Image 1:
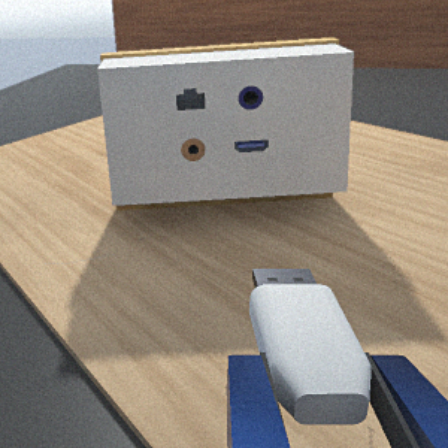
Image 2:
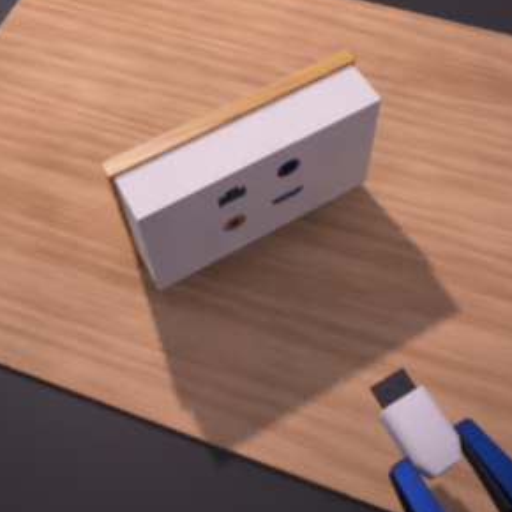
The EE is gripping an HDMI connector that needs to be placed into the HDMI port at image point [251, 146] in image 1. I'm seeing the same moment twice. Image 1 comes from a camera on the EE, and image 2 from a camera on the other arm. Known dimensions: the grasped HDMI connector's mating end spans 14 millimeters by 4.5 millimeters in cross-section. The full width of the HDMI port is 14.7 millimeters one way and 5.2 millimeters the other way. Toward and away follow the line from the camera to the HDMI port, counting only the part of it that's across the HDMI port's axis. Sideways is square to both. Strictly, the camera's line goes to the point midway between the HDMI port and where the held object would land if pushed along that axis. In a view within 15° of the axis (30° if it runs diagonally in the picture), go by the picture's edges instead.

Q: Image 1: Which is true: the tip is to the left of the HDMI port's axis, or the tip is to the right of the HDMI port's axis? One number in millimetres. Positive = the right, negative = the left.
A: -8.0
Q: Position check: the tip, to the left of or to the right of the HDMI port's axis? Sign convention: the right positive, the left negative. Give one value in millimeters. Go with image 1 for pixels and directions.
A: -8.0
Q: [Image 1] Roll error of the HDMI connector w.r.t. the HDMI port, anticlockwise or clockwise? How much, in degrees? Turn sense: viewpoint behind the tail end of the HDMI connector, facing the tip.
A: 4° clockwise
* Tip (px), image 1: [280, 275]
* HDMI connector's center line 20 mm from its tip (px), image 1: [305, 341]
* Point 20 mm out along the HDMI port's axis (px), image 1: [261, 166]
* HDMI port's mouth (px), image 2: [287, 195]
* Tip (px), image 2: [385, 378]
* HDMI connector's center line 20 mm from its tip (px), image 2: [420, 429]
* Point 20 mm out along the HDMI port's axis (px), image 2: [313, 233]
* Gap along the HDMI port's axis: 81.6 mm
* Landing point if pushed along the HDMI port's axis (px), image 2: [269, 205]
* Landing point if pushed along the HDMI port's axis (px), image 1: [231, 148]
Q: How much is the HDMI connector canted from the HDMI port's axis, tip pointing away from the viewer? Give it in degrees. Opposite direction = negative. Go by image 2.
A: 0
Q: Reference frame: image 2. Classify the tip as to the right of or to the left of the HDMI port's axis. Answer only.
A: Left
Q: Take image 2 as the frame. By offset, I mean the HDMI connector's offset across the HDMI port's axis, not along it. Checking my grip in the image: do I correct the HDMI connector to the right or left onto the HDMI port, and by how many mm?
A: Right, 8.2 mm
